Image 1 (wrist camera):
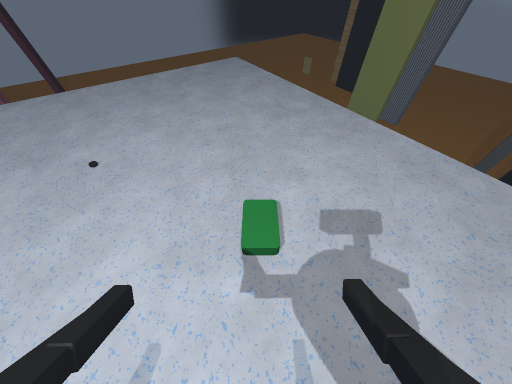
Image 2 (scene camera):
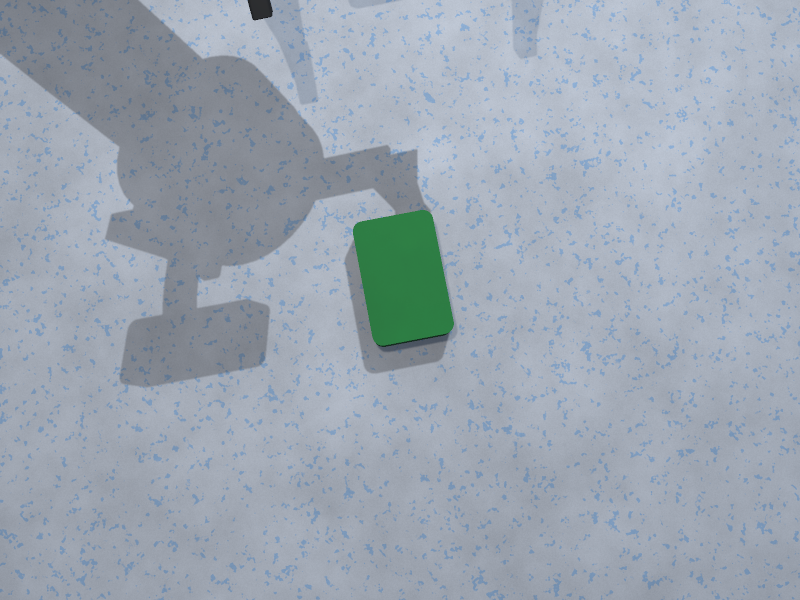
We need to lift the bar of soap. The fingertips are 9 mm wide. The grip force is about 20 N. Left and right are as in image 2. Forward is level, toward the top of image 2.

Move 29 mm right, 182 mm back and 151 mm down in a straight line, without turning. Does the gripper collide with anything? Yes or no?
Yes
